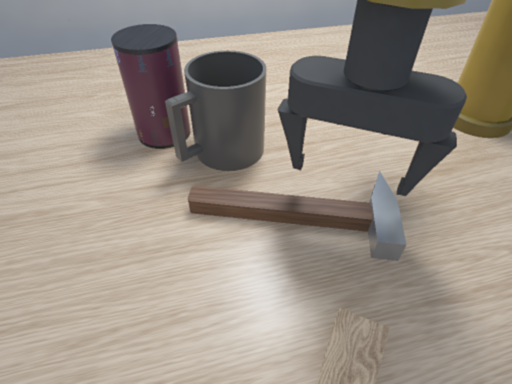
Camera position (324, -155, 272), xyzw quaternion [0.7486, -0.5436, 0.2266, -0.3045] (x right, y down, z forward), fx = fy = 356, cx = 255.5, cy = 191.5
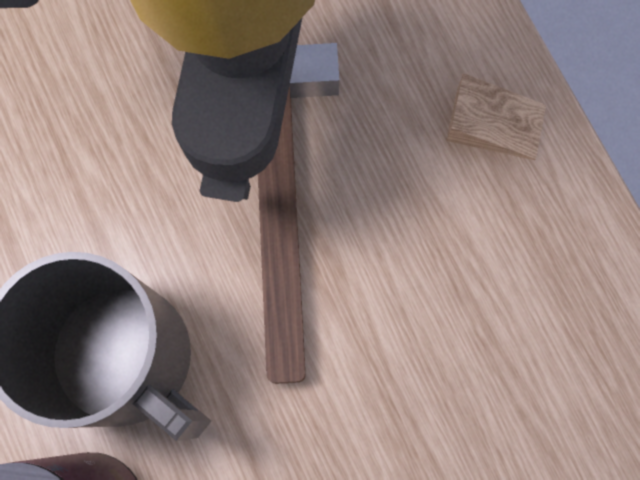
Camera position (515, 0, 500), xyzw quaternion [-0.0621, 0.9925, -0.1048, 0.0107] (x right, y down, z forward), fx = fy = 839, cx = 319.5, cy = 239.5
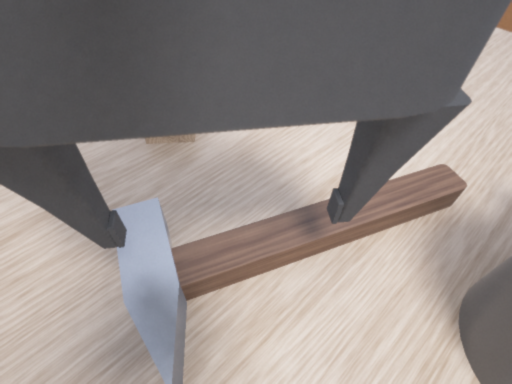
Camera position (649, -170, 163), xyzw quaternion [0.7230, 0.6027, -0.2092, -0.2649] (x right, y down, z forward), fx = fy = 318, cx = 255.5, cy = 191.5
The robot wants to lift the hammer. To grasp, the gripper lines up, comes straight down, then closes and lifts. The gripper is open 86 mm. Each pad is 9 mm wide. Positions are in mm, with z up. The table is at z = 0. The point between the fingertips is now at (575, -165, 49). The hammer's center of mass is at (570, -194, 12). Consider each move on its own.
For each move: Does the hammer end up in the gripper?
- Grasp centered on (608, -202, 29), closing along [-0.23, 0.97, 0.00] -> No.
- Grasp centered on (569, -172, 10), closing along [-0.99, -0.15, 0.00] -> Yes.
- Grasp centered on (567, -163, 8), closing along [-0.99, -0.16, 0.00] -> Yes.
